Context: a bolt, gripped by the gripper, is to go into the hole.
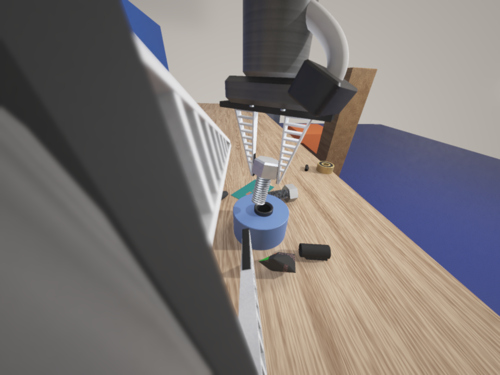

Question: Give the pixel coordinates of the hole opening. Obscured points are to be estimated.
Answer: (263, 206)
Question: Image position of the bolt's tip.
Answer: (258, 201)
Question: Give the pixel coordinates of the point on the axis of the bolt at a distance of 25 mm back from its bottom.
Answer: (262, 185)
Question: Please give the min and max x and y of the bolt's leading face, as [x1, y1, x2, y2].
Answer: [251, 198, 264, 205]
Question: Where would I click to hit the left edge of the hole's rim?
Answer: (256, 206)
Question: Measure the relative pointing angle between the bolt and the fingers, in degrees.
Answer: 11.9 degrees
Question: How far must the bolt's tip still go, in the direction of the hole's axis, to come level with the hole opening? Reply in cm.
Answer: 1.16 cm
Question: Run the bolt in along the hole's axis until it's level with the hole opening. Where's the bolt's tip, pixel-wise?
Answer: (257, 208)
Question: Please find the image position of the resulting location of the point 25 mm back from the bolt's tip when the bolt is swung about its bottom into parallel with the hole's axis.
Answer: (259, 186)
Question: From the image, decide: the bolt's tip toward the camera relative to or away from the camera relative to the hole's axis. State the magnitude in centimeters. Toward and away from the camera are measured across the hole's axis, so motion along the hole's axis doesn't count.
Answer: Can't tell exactly from this view: probably between 1.10 cm toward and 0.10 cm toward. I'd look again from closer, or from another side.
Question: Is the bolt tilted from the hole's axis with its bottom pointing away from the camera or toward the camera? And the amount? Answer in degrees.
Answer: Toward, 7.6 degrees
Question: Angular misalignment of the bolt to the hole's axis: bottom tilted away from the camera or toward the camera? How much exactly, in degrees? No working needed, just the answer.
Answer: Toward, 7.6 degrees
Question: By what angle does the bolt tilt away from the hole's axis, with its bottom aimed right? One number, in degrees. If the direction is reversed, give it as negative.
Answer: -9.1
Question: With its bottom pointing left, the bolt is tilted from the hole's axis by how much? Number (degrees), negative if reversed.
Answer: 9.1
